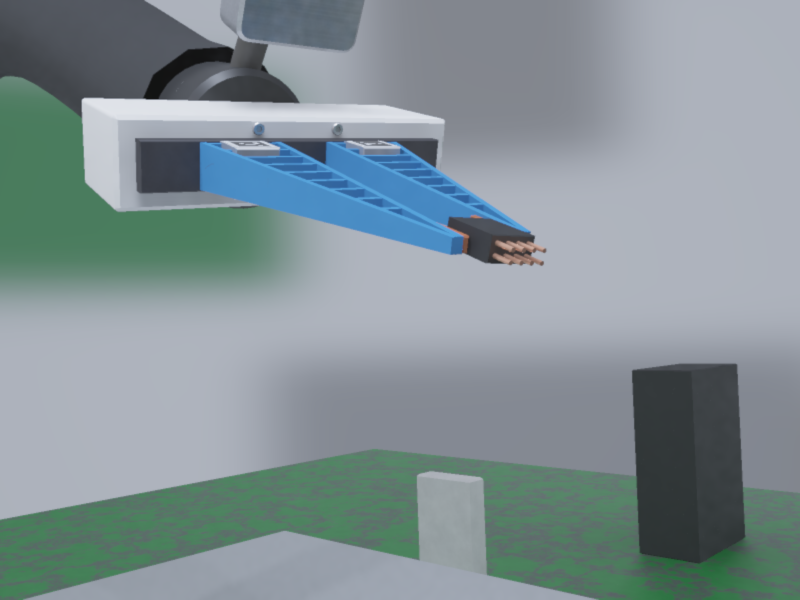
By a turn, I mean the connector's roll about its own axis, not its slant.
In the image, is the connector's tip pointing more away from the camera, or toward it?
Toward
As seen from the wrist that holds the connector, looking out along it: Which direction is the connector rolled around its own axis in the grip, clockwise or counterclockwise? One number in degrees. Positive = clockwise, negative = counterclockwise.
-4.9
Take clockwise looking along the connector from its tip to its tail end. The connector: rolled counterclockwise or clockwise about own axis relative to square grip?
Clockwise
